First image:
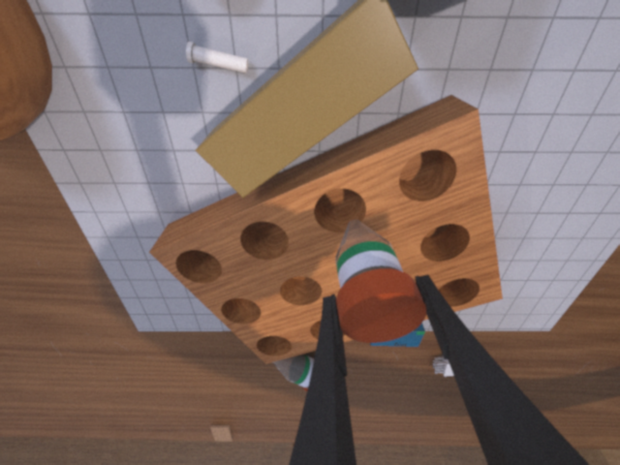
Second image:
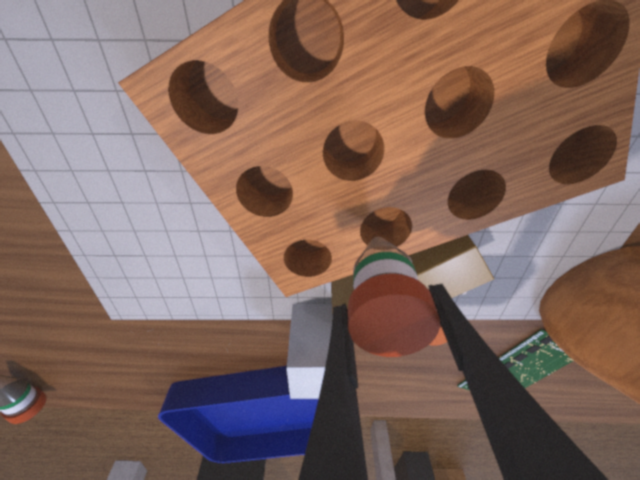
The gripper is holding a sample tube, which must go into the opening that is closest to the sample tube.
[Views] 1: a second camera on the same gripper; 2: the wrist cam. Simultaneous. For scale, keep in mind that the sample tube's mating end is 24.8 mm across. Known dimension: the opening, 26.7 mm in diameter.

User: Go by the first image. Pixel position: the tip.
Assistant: x=354, y=224

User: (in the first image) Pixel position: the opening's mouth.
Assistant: x=340, y=211

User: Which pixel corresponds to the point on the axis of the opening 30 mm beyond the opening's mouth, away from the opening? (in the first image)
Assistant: x=346, y=248

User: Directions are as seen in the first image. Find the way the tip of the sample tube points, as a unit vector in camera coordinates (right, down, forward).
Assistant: [-0.07, -0.64, 0.76]

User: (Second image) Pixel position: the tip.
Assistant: x=377, y=242

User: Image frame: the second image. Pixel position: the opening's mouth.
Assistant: x=385, y=229

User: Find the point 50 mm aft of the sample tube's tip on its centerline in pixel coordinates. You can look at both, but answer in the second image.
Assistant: x=392, y=321

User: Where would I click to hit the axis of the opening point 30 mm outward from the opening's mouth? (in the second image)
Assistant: x=398, y=269

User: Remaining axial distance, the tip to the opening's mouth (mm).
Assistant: 11.1 mm

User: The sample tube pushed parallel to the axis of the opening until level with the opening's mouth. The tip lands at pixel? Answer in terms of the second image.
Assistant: x=374, y=229

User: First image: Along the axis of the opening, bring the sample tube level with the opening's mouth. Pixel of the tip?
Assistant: x=351, y=212

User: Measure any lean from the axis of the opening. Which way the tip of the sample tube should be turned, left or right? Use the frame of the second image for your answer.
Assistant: It should be turned to the left.

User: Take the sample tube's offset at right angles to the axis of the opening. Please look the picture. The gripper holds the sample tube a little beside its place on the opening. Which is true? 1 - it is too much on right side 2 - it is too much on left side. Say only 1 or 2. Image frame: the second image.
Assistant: 2

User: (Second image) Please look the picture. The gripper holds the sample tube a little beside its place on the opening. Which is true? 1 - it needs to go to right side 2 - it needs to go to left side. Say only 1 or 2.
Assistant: 1

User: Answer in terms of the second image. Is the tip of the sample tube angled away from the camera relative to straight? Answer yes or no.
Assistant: yes

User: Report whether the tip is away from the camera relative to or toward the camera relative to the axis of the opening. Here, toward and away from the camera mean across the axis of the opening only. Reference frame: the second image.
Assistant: Toward
